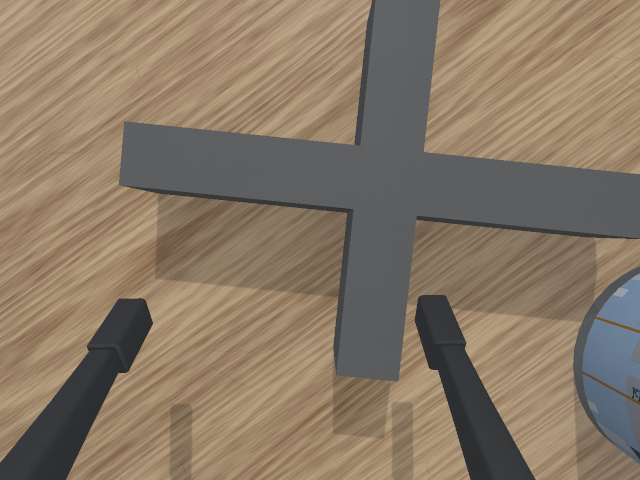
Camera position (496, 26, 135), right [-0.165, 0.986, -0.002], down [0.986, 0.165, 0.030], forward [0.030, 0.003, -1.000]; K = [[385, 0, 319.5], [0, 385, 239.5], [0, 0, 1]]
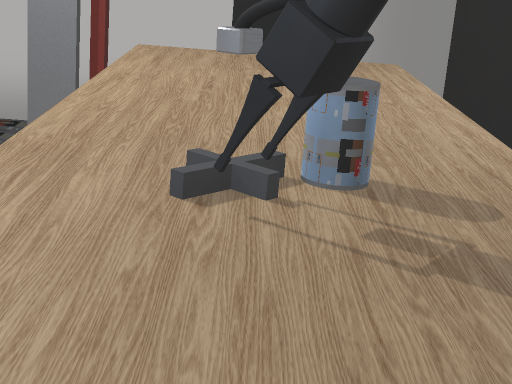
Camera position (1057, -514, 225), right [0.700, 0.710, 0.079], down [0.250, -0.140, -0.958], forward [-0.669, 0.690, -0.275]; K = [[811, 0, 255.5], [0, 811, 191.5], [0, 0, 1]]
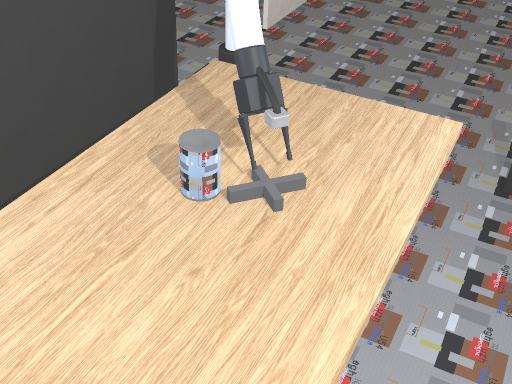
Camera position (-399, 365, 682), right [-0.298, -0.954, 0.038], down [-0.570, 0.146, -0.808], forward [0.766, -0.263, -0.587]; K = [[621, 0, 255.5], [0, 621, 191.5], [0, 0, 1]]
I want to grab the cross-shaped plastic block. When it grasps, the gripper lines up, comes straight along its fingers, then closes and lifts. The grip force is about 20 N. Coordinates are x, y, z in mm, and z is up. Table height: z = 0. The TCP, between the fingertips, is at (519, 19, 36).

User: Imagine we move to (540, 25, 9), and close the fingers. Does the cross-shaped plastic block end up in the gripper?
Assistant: No.

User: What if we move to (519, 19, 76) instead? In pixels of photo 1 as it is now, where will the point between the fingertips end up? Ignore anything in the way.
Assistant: (258, 363)
